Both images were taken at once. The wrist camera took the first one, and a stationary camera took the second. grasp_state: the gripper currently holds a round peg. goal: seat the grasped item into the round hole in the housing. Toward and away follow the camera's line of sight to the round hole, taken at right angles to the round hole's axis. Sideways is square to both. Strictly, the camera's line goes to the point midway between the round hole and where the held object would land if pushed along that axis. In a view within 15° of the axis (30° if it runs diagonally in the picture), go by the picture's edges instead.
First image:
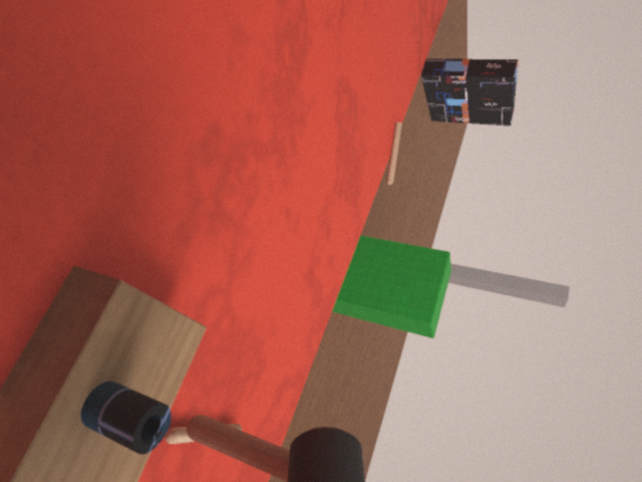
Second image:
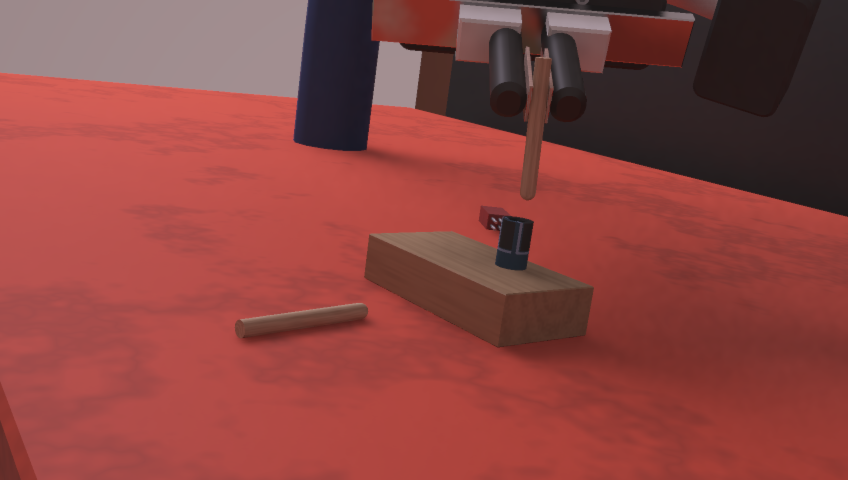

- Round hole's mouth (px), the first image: (153, 428)
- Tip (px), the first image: (189, 423)
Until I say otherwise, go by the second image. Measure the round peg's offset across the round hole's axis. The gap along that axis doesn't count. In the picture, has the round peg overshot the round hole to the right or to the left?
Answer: It has overshot to the right.
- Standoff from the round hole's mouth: 7 mm
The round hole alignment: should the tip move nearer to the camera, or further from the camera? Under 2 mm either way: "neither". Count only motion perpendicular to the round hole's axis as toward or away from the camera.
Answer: Further
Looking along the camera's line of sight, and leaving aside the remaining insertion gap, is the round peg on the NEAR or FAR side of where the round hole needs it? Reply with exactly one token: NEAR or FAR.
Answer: NEAR
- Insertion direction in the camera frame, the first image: [-0.90, -0.17, 0.41]
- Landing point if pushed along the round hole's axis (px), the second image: (523, 222)
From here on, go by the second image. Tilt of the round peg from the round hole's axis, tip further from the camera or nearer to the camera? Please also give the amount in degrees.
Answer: 3° further
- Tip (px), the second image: (526, 200)
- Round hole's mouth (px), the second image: (517, 219)
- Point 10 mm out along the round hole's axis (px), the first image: (189, 445)
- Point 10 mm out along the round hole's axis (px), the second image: (522, 189)
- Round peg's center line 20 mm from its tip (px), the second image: (534, 138)
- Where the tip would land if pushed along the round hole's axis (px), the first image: (163, 411)
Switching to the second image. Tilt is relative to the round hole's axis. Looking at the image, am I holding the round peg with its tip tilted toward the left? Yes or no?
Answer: No
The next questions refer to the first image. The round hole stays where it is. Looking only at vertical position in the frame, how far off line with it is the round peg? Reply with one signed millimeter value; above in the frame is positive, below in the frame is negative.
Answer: +4 mm
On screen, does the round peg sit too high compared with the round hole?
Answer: Yes
